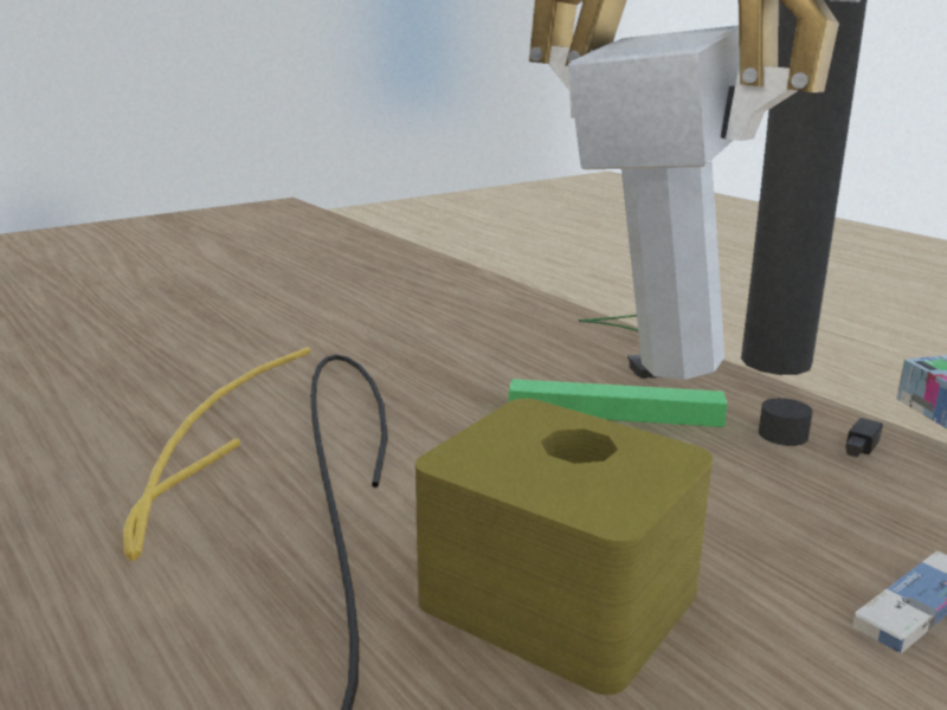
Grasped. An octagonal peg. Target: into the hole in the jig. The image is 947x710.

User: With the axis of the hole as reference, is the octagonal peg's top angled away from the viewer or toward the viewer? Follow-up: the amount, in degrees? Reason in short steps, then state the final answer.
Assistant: If it were straight, the octagonal peg would be seen about 69° from end-on
It's seen about 63° from end-on
Its top leans 69 - 63 = 6° toward the viewer, so its leading end points away from the viewer
Answer: Toward, 6°

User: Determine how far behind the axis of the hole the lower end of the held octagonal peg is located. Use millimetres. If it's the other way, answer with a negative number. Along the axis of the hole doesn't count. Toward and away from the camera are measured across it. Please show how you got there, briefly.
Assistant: Leading end at (682,360), hole at (579,445)
Gap along the axis ≈ 46.5 mm
Pushed straight in, it lands at (672,467)
Its miss has a component of 13.5 px toward the viewer
Scale that way ≈ 1.13 px/mm
Offset = 13.5 / 1.13 = 11.9 mm
Answer: -11.9

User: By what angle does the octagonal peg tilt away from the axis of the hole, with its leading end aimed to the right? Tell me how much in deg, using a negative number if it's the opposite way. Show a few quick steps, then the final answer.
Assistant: Leading end at (682,360)
50 mm back along its center line: (672,237)
If it were straight, that would be at (695,232)
The difference has a component of 23.4 px to the left
At about 2.84 px/mm, that's 23.4 / 2.84 = 8.2 mm
Its top leans asin(8.2 / 50) = 9° that way, so its leading end points to the right
Answer: 9
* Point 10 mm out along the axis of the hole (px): (580,424)
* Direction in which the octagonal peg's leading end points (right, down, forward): [0.18, 0.89, 0.42]
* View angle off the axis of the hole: 63°
